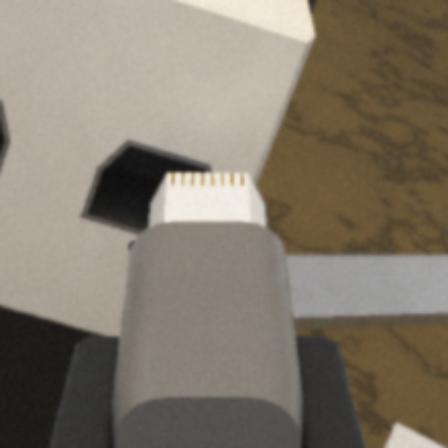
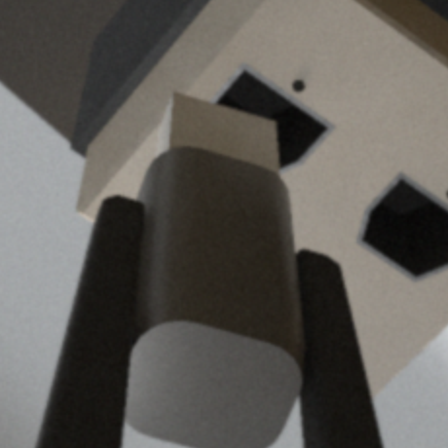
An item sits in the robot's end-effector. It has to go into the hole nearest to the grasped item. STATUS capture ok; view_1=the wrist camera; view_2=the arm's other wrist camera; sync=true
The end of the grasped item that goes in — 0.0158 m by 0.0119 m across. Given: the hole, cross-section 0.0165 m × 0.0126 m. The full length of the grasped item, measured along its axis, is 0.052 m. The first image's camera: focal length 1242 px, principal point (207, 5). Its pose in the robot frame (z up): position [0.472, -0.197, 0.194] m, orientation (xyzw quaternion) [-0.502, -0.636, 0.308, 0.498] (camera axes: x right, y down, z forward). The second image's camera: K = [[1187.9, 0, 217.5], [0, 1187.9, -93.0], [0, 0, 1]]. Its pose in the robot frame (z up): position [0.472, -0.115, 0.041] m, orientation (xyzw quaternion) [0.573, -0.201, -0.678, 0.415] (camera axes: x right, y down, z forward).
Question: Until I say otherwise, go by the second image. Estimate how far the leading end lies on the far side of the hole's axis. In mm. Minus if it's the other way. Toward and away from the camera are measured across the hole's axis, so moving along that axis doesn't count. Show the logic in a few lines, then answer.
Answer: The second image: leading end at (211, 139), hole at (261, 127)
The first image: leading end at (207, 210), hole at (154, 193)
Let g be the gap along the axis, d the offset away from the second image's camera, and s the offset to the right in the second image
s ≈ -7.6 mm
In the second image it looks 1.3 mm out along the axis: 0.5 g + 0.87 d + 0.04 s = 1.3
In the first image it looks 1.7 mm out along the axis: 0.47 g - 0.79 d + 0.38 s = 1.7
Solving: g = 6.5 mm, d = -1.9 mm
Final answer: -1.9
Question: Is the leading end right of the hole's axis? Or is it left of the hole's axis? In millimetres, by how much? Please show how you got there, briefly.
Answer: Leading end at (211, 139), hole at (261, 127)
Gap along the axis ≈ 6.4 mm
Pushed straight in, it lands at (211, 117)
Its miss has a component of 49.4 px left
Scale that way ≈ 6.53 px/mm
Offset = 49.4 / 6.53 = 7.6 mm
Final answer: 7.6 mm left
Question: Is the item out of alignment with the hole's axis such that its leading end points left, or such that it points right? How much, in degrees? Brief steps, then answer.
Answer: Leading end at (211, 139)
50 mm back along its center line: (209, 378)
If it were straight, that would be at (209, 378)
The difference has a component of 0.0 px right
At about 9.24 px/mm, that's 0.0 / 9.24 = 0.0 mm
Its back end leans asin(0.0 / 50) = 0° that way
Final answer: 0°
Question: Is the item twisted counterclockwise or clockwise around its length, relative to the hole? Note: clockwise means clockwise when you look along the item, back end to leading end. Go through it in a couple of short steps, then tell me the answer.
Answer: Across its leading end, its midline runs from (160, 124) to (261, 154)
Matched to the hole, that would run from (168, 110) to (253, 167)
So it's rolled about 19° counterclockwise
Final answer: Counterclockwise
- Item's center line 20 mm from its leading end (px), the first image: (207, 288)
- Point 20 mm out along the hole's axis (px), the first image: (147, 267)
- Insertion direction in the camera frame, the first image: [0.00, -0.33, 0.94]
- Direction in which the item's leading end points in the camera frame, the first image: [0.00, -0.33, 0.94]
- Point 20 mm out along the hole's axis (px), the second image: (266, 201)
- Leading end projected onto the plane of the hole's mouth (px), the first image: (207, 188)
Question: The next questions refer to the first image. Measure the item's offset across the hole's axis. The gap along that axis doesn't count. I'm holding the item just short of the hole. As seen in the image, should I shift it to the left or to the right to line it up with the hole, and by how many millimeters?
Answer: To the left, 7.7 mm
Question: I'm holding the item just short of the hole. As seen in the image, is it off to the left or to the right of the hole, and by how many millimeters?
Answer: To the right, 7.7 mm
